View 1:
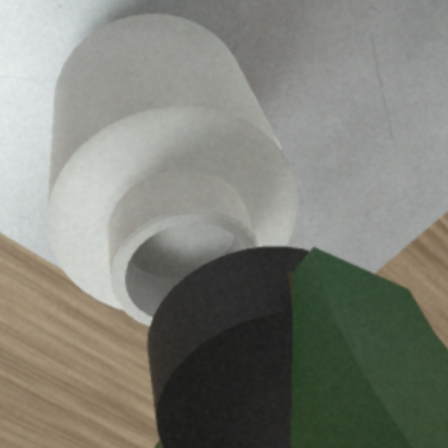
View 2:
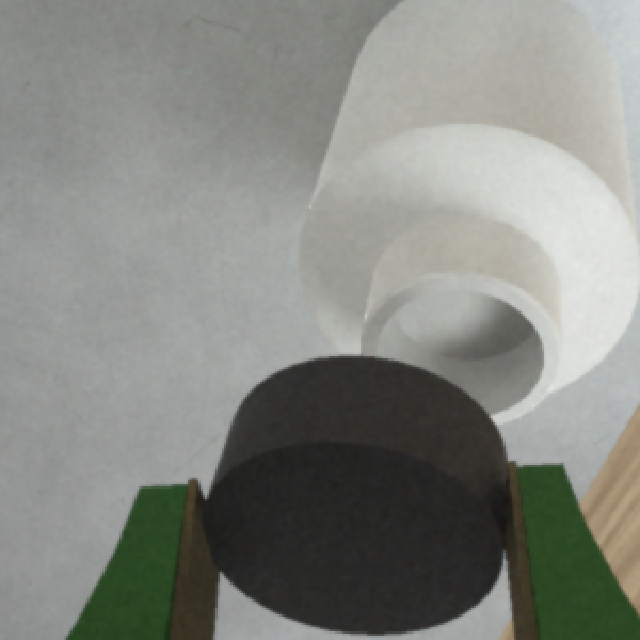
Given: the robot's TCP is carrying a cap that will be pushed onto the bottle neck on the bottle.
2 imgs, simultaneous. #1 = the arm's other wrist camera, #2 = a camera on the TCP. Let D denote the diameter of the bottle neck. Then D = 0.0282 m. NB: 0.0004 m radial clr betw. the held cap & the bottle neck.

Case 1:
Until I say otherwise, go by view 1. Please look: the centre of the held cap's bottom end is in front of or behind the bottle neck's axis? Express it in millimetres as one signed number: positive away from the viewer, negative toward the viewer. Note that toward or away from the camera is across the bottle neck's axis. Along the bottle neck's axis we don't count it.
-5

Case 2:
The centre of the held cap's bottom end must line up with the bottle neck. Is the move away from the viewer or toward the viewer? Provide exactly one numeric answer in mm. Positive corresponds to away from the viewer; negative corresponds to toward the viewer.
5

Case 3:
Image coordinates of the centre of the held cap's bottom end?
[256, 333]

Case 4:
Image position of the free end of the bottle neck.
[188, 275]

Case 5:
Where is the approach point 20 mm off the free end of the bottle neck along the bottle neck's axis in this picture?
[205, 356]

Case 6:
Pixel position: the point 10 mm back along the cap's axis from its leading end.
[272, 384]

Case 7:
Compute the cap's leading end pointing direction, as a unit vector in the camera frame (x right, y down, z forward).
[-0.17, -0.47, 0.86]

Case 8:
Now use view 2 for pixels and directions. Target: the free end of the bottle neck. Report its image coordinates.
[460, 358]

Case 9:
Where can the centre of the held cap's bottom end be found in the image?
[369, 460]

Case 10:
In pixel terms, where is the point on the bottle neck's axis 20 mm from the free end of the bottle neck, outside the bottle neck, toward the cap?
[450, 461]

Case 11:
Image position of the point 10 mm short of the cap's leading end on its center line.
[357, 524]

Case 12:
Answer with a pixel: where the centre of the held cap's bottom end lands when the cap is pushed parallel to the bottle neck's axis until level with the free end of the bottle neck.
[391, 337]

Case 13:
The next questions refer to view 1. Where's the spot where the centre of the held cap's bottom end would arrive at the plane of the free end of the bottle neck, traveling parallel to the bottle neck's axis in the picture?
[227, 240]
